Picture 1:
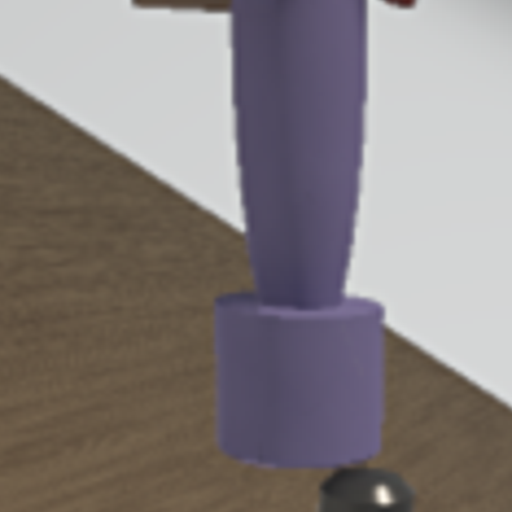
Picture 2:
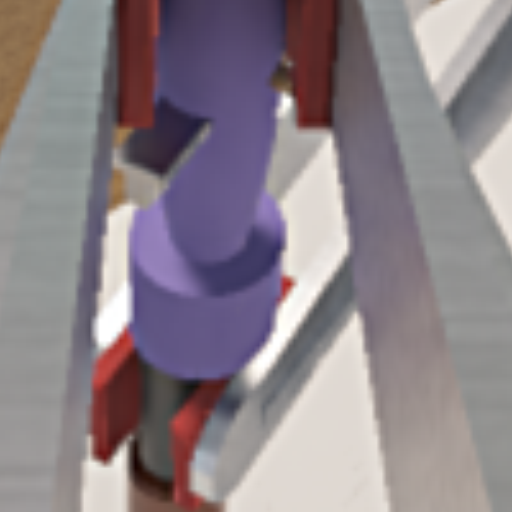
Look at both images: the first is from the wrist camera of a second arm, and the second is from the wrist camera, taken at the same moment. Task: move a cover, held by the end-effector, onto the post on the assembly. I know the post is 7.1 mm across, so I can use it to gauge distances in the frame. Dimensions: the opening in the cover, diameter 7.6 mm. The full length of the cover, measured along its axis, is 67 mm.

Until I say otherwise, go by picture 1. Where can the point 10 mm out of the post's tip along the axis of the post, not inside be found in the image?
[375, 342]
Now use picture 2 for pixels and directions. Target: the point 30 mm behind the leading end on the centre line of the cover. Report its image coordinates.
[219, 58]
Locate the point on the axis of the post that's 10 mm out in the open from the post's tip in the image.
[182, 178]
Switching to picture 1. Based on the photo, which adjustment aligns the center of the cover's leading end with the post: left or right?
right
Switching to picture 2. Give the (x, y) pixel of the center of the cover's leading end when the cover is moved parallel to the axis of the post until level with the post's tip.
[202, 321]
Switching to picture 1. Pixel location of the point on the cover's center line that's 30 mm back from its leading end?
[299, 16]
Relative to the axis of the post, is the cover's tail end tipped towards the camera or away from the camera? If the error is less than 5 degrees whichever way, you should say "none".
none
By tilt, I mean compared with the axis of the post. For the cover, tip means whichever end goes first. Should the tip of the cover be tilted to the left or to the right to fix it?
The tip should be tilted to the left.
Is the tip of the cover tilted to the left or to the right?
The tip is tilted to the right.
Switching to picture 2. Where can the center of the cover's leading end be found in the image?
[203, 316]
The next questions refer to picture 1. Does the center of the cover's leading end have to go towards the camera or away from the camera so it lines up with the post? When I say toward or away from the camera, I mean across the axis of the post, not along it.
towards
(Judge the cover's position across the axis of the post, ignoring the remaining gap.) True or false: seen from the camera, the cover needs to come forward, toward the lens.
True
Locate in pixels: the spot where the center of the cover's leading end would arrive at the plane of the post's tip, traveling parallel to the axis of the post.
[299, 456]
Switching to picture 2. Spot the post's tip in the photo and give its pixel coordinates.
[180, 259]
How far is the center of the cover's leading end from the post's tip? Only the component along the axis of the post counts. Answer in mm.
0.6 mm
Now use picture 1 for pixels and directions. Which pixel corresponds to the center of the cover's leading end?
[300, 448]
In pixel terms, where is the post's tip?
[367, 477]
